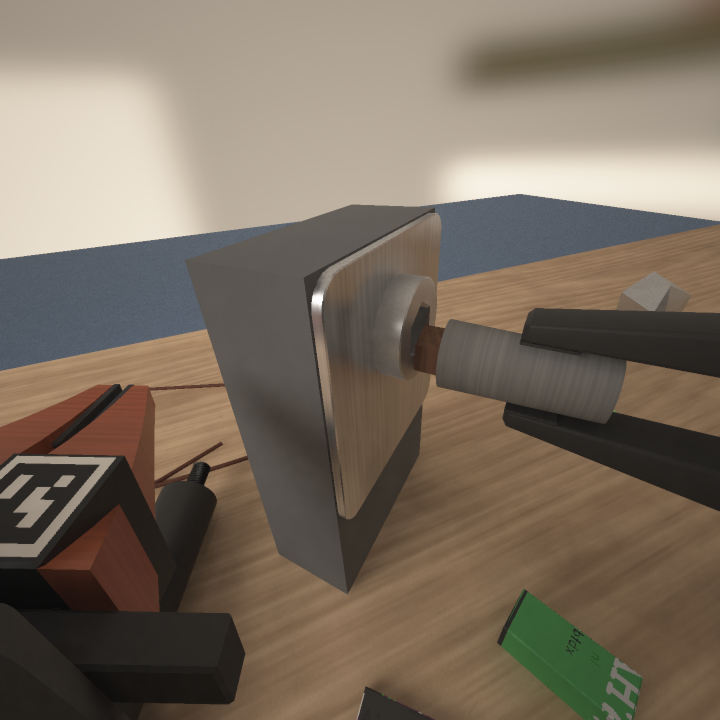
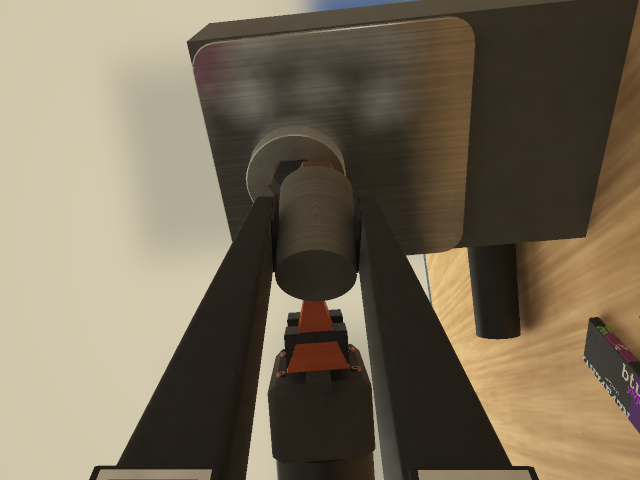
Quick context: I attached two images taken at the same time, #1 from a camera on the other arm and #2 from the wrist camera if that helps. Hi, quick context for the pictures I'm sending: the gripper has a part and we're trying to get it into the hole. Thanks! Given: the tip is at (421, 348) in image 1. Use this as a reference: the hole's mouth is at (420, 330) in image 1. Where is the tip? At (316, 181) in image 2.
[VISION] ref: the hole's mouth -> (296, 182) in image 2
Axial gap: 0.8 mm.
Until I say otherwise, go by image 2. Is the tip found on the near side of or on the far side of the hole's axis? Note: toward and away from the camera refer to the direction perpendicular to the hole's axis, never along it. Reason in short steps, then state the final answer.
Image 2: tip at (316, 181), hole at (296, 182)
Image 1: tip at (421, 348), hole at (420, 330)
Let g be the gap along the axis, d the offset away from image 2's camera, and s the offset to the right in image 2
s ≈ 7.3 mm
In image 2 it looks -1.1 mm out along the axis: 0.43 g + 0.9 d - 0.04 s = -1.1
In image 1 it looks 1.8 mm out along the axis: 0.96 g - 0.27 d + 0.1 s = 1.8
Solving: g = 0.8 mm, d = -1.3 mm
Answer: near side
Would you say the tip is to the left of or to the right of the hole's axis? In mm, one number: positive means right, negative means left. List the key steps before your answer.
Tip at (316, 181), hole at (296, 182)
Gap along the axis ≈ 0.8 mm
Pushed straight in, it lands at (316, 180)
Its miss has a component of 20.1 px right
Scale that way ≈ 2.77 px/mm
Offset = 20.1 / 2.77 = 7.3 mm
Answer: 7.3
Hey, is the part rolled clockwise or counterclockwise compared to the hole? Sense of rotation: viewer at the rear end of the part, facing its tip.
clockwise
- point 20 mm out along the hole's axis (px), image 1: (479, 341)
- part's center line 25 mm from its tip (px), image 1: (494, 364)
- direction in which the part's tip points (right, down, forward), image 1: [-0.88, -0.22, 0.43]
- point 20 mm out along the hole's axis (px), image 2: (293, 209)
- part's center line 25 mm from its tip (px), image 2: (316, 215)
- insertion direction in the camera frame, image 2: [0.00, -0.53, 0.85]
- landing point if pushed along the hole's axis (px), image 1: (419, 348)
